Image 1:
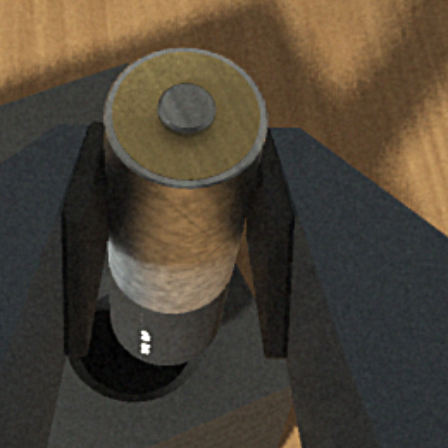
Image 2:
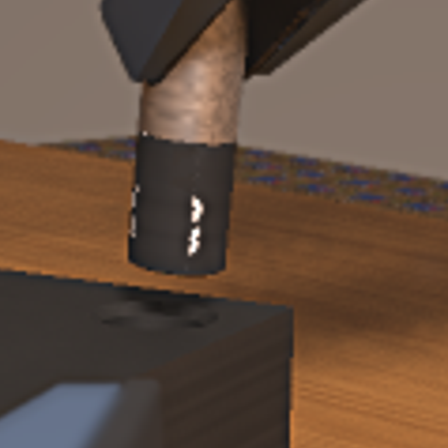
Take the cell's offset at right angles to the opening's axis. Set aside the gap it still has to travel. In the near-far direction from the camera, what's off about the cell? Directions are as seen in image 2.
It's too far from the camera.
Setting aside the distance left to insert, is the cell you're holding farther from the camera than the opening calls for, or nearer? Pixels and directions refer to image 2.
Farther
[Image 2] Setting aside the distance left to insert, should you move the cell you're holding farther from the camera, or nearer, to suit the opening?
Nearer
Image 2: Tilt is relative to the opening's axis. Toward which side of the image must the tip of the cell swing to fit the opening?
Right
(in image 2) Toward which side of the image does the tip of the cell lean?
Left
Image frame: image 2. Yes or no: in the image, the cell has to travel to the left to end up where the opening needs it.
Yes
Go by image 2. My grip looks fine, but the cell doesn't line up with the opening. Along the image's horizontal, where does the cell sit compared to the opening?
To the right of it.
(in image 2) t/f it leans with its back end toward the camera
true
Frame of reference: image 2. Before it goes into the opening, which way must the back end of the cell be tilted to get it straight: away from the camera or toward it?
The back end must be tilted 3° away from the camera.
